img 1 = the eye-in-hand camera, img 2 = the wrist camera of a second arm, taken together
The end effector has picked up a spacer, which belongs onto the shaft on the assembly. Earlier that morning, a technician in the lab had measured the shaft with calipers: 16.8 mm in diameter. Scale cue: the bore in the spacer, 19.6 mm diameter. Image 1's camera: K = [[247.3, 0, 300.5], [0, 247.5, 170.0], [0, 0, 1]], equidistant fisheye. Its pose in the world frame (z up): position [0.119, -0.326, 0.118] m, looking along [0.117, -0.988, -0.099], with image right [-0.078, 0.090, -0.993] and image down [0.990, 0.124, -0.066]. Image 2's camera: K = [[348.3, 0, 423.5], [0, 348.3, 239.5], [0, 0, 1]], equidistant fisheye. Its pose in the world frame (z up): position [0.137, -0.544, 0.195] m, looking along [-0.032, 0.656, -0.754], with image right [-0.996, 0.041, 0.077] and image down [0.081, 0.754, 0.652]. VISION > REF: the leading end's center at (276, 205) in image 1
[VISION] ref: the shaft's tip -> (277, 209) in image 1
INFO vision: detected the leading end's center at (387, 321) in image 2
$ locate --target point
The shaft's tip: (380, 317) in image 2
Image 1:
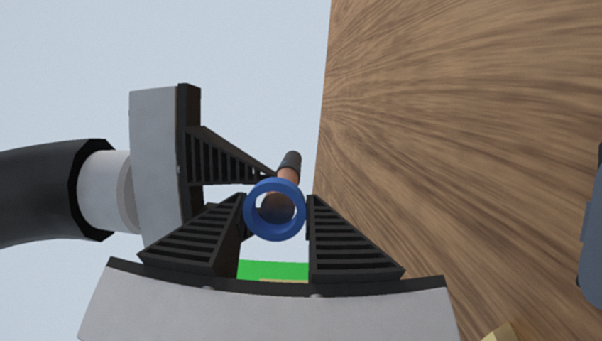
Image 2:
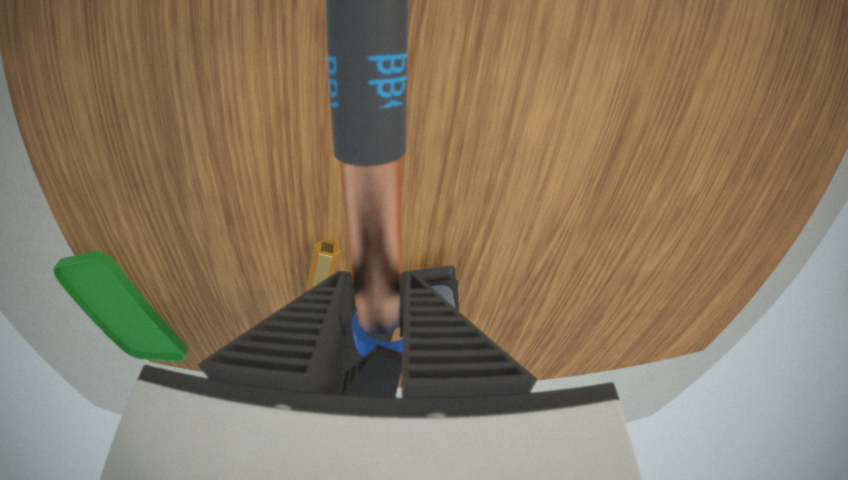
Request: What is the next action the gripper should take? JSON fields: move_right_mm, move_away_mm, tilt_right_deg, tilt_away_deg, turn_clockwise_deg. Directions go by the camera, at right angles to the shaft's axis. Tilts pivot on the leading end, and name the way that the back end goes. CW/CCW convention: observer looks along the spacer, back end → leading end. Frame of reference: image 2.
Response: {"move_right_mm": -2.6, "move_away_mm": 0.5, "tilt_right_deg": 0, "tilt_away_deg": 0, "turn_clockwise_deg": 0}
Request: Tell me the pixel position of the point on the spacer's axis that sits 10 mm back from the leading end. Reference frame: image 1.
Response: (274, 213)
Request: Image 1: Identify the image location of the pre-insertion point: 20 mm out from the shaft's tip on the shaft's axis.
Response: (272, 226)
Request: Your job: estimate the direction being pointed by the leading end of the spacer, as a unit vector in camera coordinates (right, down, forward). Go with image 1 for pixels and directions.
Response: [0.01, -0.19, 0.98]
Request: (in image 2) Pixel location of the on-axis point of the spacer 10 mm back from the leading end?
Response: (389, 338)
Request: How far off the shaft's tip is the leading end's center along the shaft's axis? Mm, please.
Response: 2.2 mm
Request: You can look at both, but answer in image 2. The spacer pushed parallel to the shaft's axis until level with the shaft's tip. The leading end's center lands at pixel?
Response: (387, 317)
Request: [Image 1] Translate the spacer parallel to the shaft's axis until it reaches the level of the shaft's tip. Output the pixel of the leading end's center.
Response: (277, 204)
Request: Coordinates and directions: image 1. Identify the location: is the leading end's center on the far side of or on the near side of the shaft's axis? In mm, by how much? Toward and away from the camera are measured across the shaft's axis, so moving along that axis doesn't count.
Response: 2.5 mm to the near side
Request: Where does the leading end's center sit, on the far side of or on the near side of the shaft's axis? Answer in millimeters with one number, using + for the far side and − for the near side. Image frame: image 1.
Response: -2.5
